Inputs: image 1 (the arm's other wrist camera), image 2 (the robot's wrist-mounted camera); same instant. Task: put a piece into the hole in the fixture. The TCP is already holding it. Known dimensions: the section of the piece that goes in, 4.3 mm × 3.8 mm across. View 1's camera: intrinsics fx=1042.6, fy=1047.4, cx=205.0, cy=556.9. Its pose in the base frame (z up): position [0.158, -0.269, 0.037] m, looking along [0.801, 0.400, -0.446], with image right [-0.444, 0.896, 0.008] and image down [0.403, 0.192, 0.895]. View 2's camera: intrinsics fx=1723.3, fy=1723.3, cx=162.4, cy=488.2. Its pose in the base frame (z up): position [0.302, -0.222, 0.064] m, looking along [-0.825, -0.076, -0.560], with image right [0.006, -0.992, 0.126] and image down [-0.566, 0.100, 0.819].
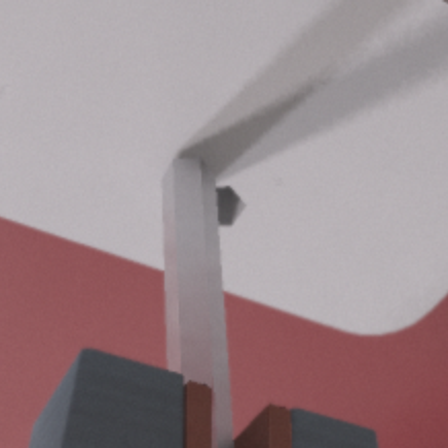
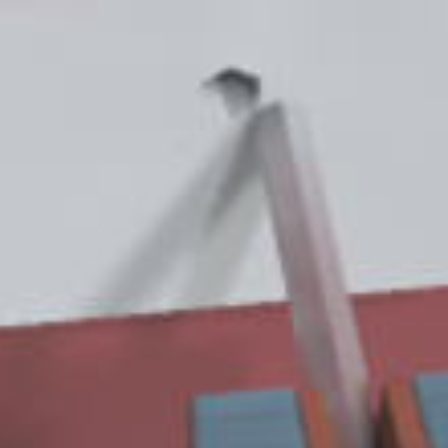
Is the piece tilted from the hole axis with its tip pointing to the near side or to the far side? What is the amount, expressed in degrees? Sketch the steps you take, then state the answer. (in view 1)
If it were straight, the piece would be seen about 43° from end-on
It's seen about 39° from end-on
Its back end leans 43 - 39 = 4° to the near side, so its tip points to the far side
=> 4 degrees to the far side

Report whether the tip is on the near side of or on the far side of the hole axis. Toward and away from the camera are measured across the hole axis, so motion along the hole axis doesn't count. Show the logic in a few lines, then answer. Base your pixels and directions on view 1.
View 1: tip at [188, 175], hole at [216, 207]
View 2: tip at [278, 116], hole at [229, 94]
Let g be the gap along the axis, d the offset away from view 1's camera, and s the offset to the right in view 1
s ≈ -2.3 mm
In view 1 it looks -2.4 mm out along the axis: 0.71 g + 0.71 d + 0.01 s = -2.4
In view 2 it looks 2.4 mm out along the axis: 0.69 g - 0.7 d + 0.19 s = 2.4
Solving: g = 0.4 mm, d = -3.7 mm
=> near side

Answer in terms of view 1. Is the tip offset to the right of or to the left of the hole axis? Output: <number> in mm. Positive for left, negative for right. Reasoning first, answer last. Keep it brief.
Tip at [188, 175], hole at [216, 207]
Gap along the axis ≈ 0.3 mm
Pushed straight in, it lands at [188, 172]
Its miss has a component of 27.6 px left
Scale that way ≈ 12.13 px/mm
Offset = 27.6 / 12.13 = 2.3 mm
=> 2.3

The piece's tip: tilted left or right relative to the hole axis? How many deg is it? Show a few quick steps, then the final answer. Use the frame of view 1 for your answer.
Tip at [188, 175]
20 mm back along its center line: [197, 363]
If it were straight, that would be at [188, 379]
The difference has a component of 9.8 px right
At about 14.0 px/mm, that's 9.8 / 14.0 = 0.7 mm
Its back end leans asin(0.7 / 20) = 2° that way, so its tip points left
=> 2 degrees left

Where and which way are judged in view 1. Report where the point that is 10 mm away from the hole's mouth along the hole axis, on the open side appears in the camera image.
[217, 301]

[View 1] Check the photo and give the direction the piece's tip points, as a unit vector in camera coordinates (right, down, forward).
[-0.04, -0.85, 0.52]

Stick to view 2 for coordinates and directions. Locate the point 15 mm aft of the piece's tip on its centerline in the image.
[314, 282]

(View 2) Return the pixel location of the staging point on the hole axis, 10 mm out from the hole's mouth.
[250, 194]

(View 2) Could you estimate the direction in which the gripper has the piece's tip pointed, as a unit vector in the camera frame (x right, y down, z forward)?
[-0.13, -0.87, 0.48]

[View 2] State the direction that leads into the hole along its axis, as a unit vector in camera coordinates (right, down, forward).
[-0.13, -0.82, 0.56]

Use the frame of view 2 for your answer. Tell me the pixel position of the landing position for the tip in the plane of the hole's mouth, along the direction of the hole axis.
[278, 113]
